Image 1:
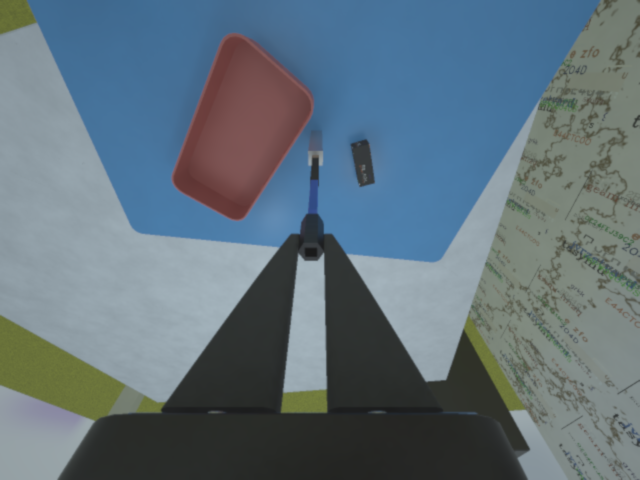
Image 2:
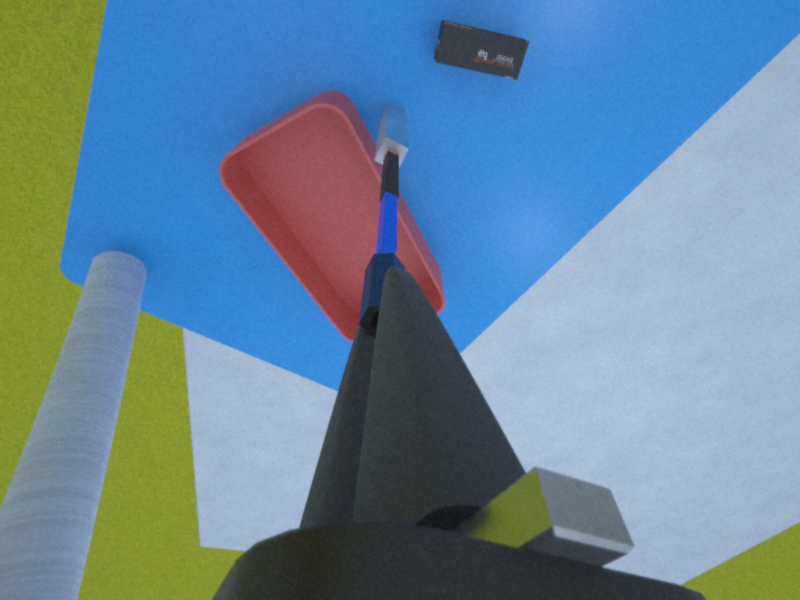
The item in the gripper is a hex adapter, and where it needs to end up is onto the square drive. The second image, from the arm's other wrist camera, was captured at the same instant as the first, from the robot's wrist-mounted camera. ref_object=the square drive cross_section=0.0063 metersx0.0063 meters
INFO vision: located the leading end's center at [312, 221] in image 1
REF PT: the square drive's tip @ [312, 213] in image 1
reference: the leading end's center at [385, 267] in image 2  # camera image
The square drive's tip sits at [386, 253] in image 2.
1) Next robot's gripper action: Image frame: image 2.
It's lined up and straight, so slide it straight on.
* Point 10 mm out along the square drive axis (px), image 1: [312, 221]
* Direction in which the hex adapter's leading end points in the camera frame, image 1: [0.00, -0.61, 0.79]
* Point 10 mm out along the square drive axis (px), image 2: [385, 267]
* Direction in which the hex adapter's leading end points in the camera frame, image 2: [0.00, -0.61, 0.79]
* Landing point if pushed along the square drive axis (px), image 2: [386, 253]
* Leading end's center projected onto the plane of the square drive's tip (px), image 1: [312, 213]
